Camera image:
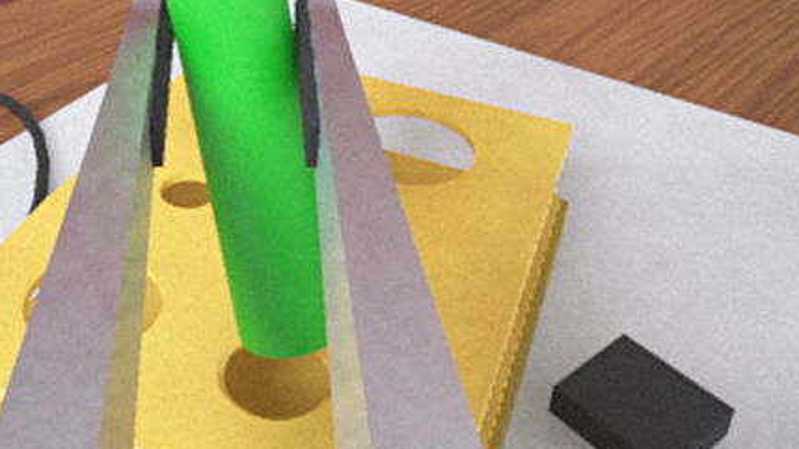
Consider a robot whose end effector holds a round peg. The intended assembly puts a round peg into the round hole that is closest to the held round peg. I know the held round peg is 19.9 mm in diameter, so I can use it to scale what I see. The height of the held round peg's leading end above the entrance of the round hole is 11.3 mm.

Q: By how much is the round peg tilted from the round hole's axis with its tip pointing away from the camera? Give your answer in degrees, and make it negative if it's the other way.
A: -10.6

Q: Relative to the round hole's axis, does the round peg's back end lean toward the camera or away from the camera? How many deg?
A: 10.6° away

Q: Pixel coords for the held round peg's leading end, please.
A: (291, 324)

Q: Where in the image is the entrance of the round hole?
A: (276, 369)

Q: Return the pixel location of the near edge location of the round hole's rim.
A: (275, 414)

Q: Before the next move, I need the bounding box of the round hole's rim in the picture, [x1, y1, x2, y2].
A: [222, 329, 331, 414]

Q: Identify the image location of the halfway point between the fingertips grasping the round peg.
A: (234, 4)

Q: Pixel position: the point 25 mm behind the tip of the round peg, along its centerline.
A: (267, 201)

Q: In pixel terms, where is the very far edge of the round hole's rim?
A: (278, 329)

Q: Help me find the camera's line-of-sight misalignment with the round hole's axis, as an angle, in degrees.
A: 43.1

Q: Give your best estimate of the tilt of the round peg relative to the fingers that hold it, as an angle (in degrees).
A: 110.5

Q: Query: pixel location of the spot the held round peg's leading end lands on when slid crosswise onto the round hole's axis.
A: (278, 324)

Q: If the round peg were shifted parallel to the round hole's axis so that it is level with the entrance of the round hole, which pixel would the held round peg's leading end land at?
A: (290, 369)
